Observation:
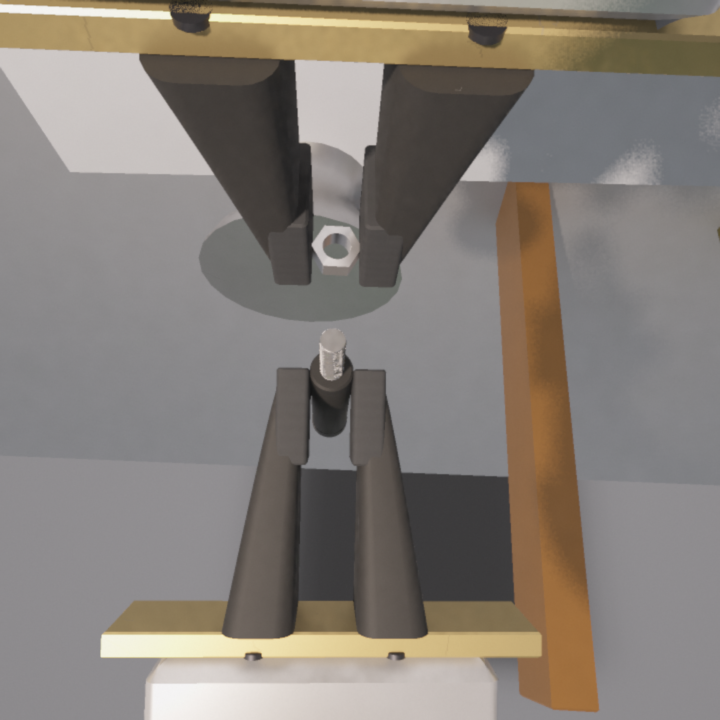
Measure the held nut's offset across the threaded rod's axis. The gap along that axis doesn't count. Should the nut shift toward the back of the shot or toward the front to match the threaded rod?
Toward the front
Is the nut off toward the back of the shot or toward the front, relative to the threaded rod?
Toward the back
